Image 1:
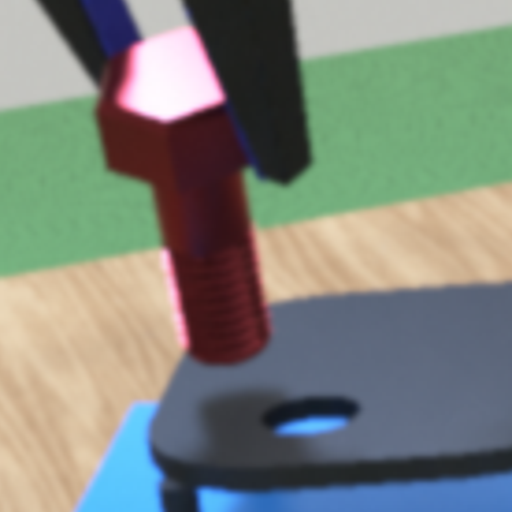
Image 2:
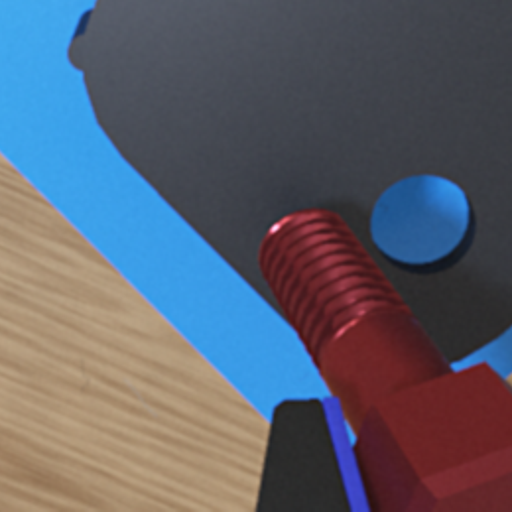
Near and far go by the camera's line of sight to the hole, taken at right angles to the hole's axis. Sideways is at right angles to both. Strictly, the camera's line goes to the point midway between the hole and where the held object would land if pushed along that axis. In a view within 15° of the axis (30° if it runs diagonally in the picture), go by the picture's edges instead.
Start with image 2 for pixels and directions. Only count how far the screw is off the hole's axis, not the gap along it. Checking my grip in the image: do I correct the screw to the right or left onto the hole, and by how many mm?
Right, 14.3 mm

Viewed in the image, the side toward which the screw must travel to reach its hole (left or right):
Right

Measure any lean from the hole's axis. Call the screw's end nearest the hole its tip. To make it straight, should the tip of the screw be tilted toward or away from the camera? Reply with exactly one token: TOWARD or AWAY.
AWAY

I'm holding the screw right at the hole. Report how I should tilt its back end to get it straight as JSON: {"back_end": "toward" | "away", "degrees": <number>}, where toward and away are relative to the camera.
{"back_end": "toward", "degrees": 19.1}

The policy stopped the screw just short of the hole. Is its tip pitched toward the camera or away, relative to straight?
Its tip is pitched toward the camera.

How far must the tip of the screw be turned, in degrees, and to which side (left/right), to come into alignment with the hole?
8.4 degrees, right
